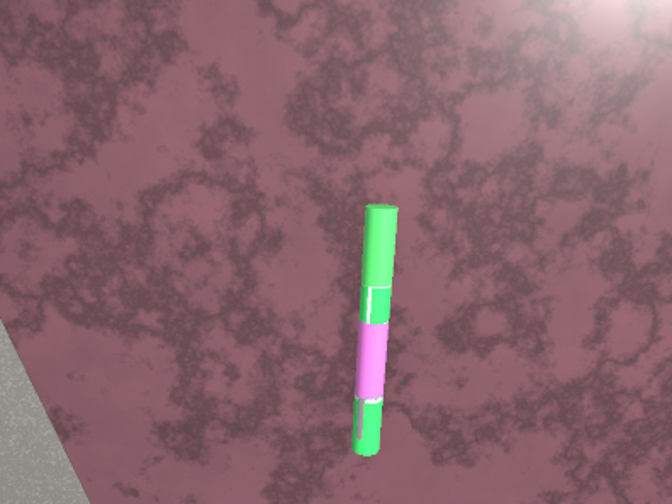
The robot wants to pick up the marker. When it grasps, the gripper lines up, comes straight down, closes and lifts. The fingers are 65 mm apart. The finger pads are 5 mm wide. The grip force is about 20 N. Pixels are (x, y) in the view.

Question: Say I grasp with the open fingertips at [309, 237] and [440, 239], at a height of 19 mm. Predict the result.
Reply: The fingers miss it, and close on air.
